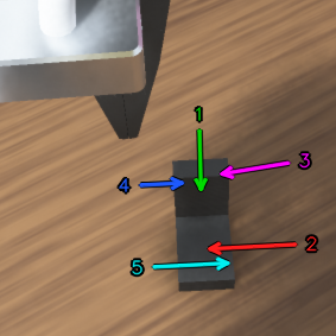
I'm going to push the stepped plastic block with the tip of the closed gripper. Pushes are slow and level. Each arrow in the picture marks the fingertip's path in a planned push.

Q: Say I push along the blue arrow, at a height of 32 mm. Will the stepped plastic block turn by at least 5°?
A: Yes
